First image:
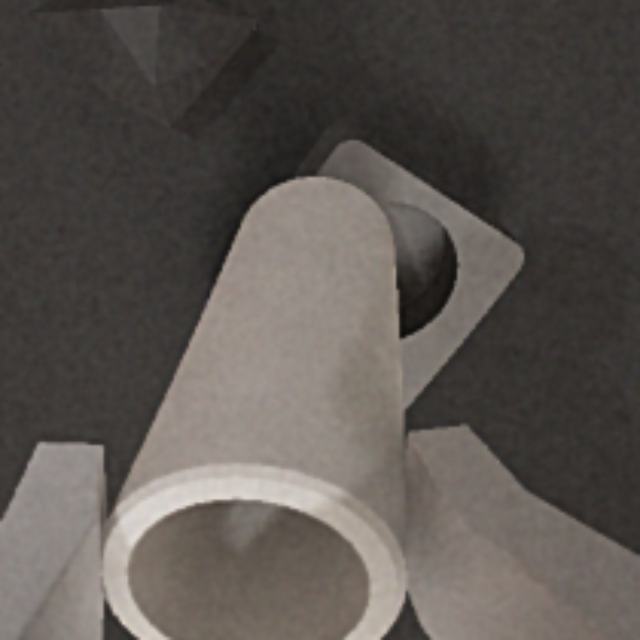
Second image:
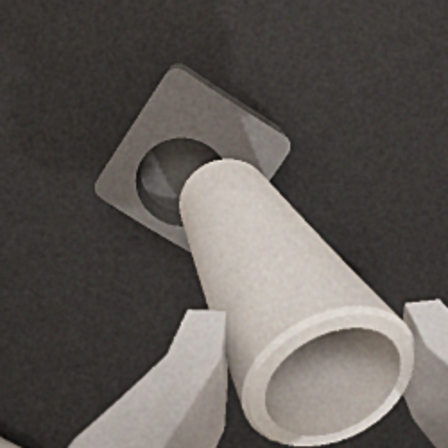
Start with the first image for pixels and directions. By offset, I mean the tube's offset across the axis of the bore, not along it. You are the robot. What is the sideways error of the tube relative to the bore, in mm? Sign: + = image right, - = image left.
-13.8 mm

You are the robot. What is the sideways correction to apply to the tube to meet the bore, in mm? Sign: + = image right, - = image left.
+13.8 mm

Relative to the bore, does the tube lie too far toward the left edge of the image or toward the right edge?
It lies too far toward the left edge.

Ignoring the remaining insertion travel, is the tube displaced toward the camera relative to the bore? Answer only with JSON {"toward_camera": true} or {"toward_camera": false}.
{"toward_camera": true}

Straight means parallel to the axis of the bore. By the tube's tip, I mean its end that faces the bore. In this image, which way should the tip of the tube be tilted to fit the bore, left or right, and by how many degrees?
Left, 7 degrees

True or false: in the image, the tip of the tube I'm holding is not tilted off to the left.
True
